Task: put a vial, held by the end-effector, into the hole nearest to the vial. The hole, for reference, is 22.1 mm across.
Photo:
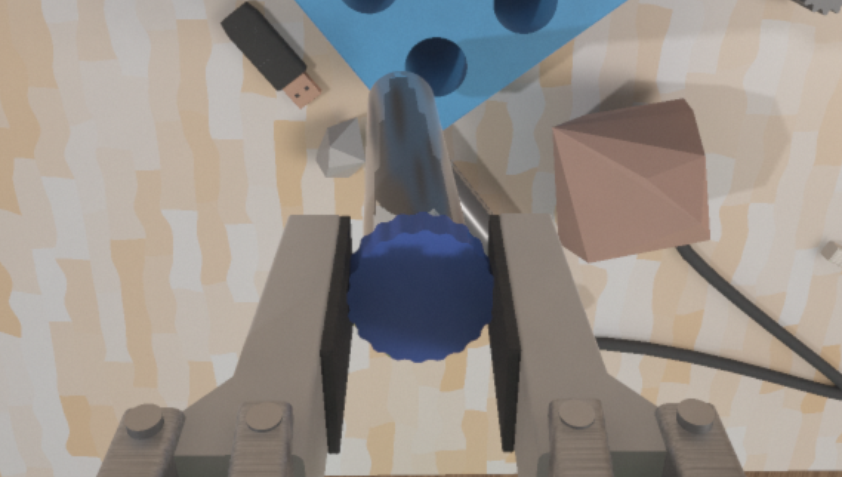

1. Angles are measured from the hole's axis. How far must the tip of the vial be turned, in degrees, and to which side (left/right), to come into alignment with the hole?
2 degrees, right

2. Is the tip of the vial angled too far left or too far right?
Too far left

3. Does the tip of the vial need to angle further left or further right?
Further right

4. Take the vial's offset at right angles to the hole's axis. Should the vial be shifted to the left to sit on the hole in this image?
No

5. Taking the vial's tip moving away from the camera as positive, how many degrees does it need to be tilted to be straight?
-4°

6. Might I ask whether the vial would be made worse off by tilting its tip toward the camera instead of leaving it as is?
No

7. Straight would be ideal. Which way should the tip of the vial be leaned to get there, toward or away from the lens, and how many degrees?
Toward the lens, 4°
